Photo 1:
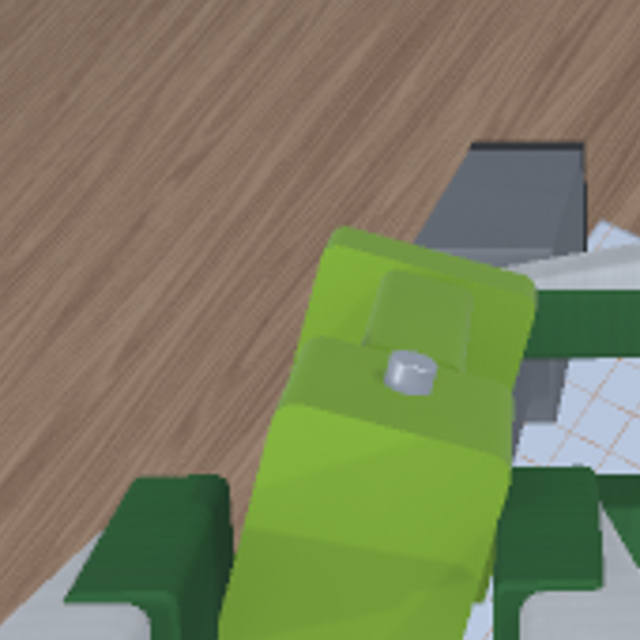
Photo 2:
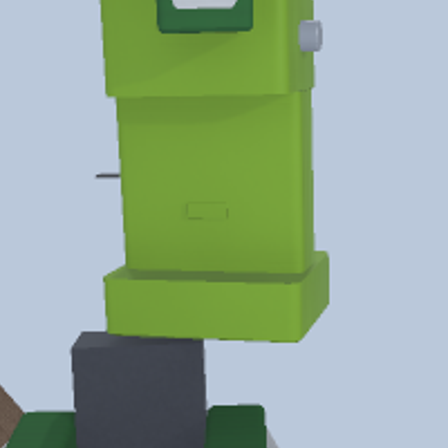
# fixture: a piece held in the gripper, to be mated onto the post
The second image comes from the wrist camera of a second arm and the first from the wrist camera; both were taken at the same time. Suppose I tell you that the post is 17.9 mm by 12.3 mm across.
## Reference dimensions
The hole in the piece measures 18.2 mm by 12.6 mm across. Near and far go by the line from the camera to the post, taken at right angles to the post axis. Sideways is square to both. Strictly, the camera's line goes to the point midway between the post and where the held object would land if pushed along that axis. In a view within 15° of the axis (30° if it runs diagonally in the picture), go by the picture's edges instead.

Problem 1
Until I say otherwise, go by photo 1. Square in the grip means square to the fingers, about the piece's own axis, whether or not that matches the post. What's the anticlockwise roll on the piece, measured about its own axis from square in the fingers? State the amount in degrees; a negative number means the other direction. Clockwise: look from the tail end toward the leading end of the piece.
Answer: -17
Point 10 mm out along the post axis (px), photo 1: [419, 505]
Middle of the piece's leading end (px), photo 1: [403, 371]
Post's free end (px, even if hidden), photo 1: [433, 469]
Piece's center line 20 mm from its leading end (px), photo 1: [388, 439]

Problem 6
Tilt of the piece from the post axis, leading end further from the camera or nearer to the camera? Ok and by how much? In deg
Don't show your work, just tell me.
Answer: 2° further

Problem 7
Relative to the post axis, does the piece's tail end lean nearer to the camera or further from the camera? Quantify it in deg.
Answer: 2° nearer

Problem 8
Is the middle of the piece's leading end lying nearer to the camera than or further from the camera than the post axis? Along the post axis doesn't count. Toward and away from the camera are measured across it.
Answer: Nearer

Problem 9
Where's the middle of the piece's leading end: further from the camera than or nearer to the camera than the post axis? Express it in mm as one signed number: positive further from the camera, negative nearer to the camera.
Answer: -10
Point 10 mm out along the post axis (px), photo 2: [136, 267]
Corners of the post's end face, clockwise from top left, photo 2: [81, 331], [203, 326], [202, 342], [70, 348]

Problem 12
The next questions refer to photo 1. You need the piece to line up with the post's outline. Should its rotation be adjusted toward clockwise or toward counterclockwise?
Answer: It should be adjusted toward counterclockwise.
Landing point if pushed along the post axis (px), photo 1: [406, 366]
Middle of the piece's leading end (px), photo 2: [222, 318]
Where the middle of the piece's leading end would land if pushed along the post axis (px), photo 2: [222, 330]
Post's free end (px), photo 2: [139, 337]
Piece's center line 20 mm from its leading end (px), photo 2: [217, 180]
